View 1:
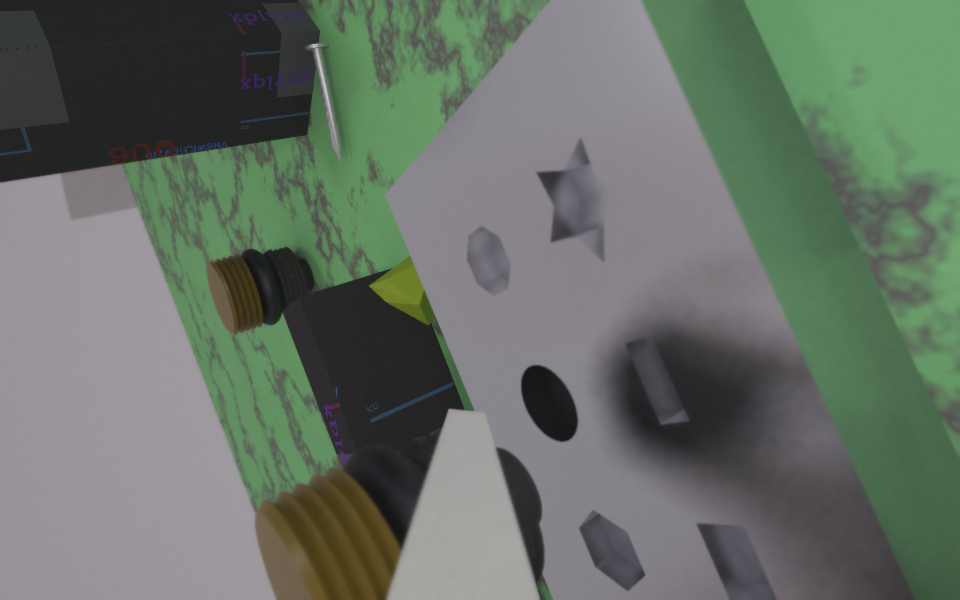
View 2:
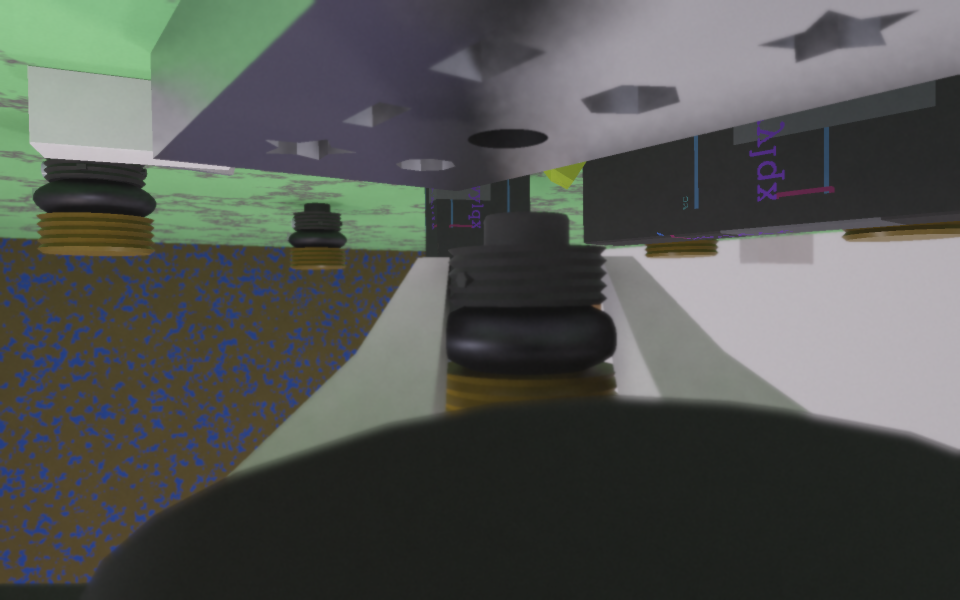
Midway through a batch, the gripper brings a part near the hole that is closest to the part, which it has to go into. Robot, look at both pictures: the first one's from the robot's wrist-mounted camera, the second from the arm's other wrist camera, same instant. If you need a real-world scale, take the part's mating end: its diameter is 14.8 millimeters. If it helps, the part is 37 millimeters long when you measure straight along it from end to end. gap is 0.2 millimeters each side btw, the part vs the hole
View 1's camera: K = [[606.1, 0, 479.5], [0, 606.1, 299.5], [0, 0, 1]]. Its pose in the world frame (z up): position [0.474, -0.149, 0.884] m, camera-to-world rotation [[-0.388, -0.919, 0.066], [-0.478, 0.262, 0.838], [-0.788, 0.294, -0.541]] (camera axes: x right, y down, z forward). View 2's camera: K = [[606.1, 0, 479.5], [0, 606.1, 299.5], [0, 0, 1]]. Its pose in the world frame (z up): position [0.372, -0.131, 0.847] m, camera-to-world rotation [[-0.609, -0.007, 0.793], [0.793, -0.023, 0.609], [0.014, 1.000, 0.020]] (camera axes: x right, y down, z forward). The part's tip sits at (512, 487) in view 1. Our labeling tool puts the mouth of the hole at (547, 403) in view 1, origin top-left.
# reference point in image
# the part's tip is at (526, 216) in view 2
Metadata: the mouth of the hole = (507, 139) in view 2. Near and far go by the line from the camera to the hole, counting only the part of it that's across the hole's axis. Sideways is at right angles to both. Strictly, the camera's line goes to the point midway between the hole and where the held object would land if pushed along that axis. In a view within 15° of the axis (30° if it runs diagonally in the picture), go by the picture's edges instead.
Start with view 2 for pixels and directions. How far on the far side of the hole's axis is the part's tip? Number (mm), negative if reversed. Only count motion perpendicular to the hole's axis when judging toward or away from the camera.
-9.0
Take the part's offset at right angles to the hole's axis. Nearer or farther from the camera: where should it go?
farther
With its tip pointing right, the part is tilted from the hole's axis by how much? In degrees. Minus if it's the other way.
0.3
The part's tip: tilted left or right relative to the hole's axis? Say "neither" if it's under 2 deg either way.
neither
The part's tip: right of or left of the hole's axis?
right
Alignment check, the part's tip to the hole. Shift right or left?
left
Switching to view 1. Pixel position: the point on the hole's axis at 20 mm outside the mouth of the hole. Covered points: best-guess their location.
(460, 449)
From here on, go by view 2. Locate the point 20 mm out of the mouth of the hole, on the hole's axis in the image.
(509, 245)
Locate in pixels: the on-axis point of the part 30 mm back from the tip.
(527, 389)
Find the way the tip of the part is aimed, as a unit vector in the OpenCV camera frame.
[-0.01, -1.00, -0.02]
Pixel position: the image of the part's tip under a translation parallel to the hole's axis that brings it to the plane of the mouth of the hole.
(525, 126)
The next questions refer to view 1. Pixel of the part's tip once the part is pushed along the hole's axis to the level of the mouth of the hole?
(578, 447)
